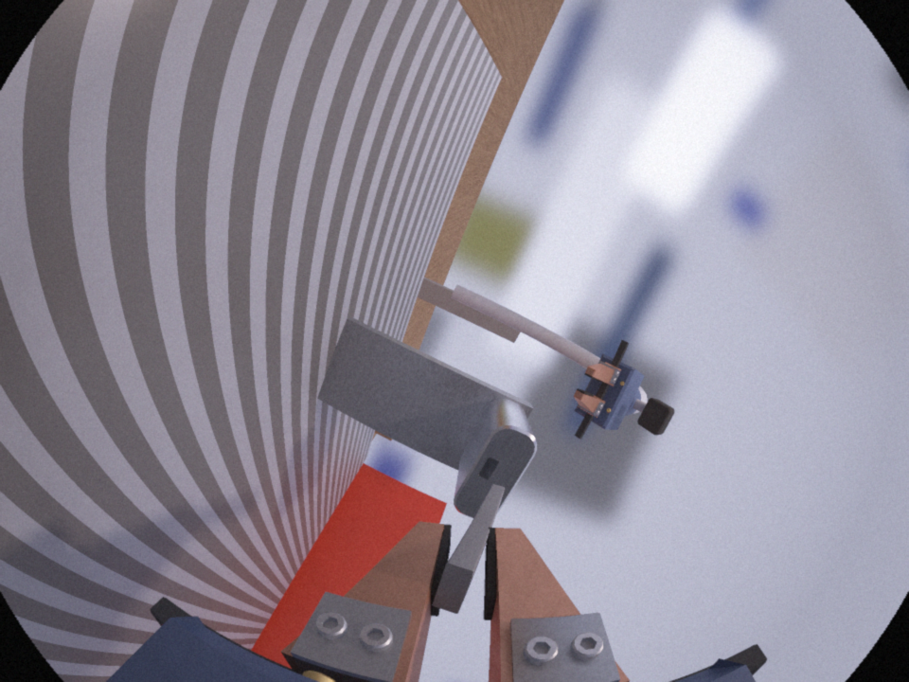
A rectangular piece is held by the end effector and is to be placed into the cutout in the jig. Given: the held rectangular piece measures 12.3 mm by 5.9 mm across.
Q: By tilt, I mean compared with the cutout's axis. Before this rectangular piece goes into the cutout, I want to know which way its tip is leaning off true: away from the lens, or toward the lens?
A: Away from the lens
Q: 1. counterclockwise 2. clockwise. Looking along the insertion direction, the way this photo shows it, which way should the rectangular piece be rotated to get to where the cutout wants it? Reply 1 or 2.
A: 2
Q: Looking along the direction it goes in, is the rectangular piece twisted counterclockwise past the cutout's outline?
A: Yes.
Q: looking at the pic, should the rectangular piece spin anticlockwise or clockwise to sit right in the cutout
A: clockwise
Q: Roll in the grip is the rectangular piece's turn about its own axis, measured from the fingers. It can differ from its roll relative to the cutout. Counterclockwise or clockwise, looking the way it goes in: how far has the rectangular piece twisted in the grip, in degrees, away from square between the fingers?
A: clockwise, 11 degrees
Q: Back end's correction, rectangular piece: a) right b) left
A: a
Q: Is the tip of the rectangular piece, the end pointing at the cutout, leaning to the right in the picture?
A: Yes
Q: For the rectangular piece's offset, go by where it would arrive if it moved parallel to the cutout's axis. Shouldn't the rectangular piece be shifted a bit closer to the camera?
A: No
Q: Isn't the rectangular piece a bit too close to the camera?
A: Yes
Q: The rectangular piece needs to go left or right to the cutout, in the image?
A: Left
